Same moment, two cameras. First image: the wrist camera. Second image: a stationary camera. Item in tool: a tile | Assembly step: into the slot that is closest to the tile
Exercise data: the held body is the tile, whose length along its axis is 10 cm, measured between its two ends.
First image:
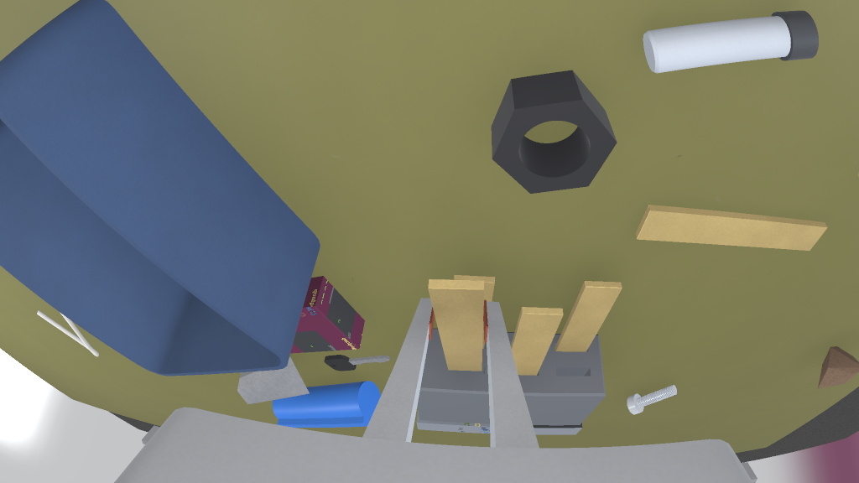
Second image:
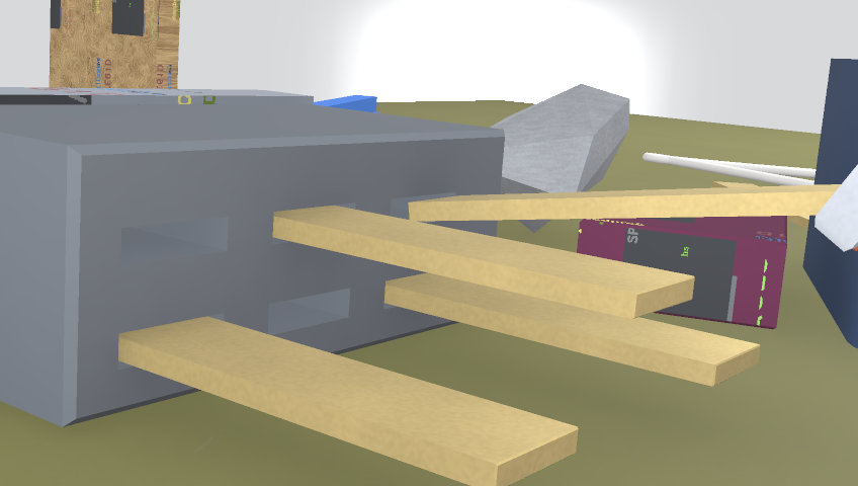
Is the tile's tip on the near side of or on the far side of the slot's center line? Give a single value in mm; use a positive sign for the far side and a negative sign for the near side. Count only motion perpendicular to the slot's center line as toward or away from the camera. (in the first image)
-1
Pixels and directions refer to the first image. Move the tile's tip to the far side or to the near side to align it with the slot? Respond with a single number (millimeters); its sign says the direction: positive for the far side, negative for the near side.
1
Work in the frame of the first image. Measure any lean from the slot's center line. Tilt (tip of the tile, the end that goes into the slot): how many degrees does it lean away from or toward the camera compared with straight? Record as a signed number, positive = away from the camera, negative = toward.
10°
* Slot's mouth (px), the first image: (466, 368)
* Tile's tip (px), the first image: (465, 367)
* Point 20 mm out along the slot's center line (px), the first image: (468, 351)
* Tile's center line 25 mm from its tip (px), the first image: (463, 353)
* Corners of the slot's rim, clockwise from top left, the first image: (448, 362), (485, 364), (484, 373), (448, 371)
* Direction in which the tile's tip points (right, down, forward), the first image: [0.10, 0.51, 0.85]
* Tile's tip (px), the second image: (435, 207)
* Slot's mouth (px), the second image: (423, 209)
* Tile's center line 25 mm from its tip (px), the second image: (563, 205)
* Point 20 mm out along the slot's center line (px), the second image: (519, 227)
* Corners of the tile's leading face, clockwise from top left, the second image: (407, 202), (460, 195), (461, 213), (408, 221)
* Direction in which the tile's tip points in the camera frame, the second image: [-0.83, 0.00, 0.55]
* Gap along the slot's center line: 2 mm
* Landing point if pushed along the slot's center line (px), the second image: (427, 206)
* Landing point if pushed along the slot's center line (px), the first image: (465, 369)
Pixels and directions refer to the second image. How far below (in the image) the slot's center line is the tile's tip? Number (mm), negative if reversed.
-1
